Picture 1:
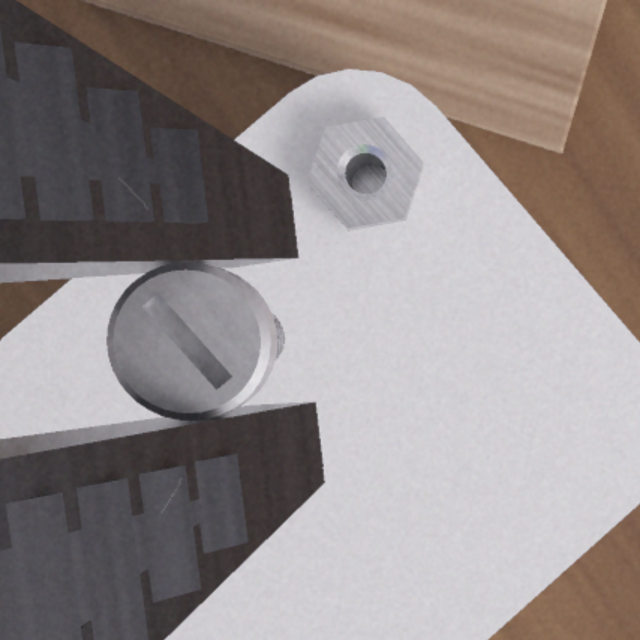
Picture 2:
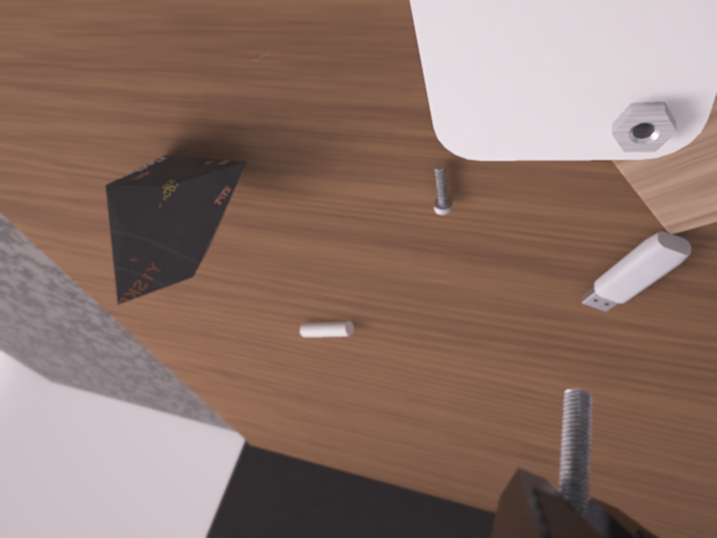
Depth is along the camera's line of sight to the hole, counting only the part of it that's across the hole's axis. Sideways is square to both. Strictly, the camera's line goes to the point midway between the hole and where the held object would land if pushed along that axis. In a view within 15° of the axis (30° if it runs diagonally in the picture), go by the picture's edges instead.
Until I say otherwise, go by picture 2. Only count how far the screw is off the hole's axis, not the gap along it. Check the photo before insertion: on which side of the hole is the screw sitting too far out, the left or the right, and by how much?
The left, 10 mm

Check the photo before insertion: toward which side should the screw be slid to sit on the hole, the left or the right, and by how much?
The right, 10 mm

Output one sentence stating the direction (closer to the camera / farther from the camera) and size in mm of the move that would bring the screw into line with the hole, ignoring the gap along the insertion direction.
Move it 16 mm farther from the camera.

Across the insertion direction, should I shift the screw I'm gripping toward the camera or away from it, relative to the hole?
I should shift it away from the camera.

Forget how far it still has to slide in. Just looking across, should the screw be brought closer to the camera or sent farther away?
farther away
